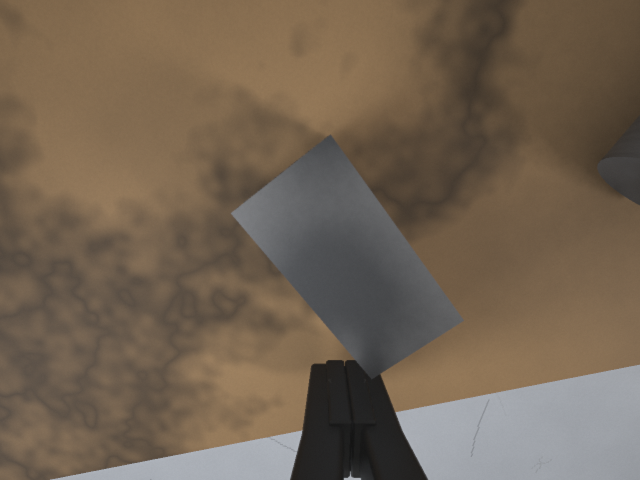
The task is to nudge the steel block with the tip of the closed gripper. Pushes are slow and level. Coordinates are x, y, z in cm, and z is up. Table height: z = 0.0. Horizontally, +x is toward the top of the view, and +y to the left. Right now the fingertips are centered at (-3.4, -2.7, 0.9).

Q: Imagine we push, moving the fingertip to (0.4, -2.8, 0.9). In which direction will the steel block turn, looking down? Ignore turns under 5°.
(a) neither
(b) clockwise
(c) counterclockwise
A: c

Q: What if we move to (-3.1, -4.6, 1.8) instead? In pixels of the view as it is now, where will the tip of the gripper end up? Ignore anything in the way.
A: (405, 393)

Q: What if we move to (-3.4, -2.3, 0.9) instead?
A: (332, 384)
